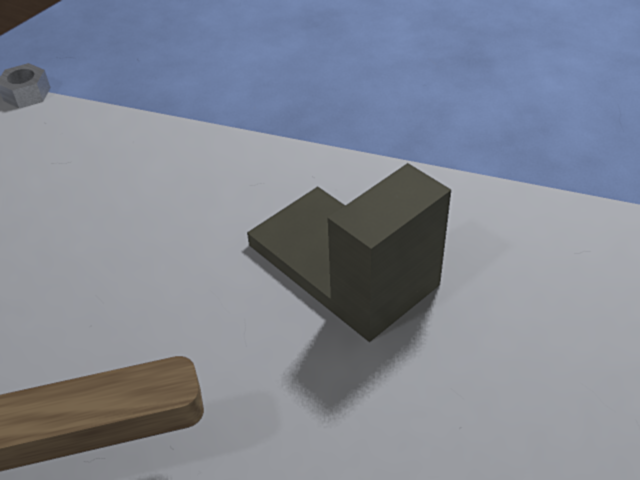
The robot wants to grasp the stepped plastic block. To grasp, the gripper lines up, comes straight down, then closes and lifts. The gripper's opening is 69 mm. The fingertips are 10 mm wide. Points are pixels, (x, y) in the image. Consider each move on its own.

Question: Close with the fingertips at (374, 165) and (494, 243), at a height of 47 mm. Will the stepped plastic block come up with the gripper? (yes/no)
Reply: yes

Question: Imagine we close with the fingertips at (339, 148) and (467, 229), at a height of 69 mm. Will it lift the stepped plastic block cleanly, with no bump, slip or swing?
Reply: No.

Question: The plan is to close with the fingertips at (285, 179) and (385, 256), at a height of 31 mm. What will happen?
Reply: A finger hits the stepped plastic block on the way in.

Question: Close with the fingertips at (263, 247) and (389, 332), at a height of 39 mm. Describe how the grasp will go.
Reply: The fingers miss it, and close on air.

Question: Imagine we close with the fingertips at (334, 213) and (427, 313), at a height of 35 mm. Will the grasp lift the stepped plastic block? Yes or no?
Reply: Yes

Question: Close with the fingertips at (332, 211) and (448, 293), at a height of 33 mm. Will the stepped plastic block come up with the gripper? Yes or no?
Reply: Yes

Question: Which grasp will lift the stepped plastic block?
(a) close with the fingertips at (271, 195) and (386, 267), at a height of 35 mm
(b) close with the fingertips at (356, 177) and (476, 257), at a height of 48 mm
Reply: (b)

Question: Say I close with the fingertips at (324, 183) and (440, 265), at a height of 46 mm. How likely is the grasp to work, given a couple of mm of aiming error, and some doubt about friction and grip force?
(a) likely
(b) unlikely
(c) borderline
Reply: a

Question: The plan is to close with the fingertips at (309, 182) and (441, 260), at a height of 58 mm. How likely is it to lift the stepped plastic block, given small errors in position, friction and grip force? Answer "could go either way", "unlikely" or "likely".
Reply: could go either way
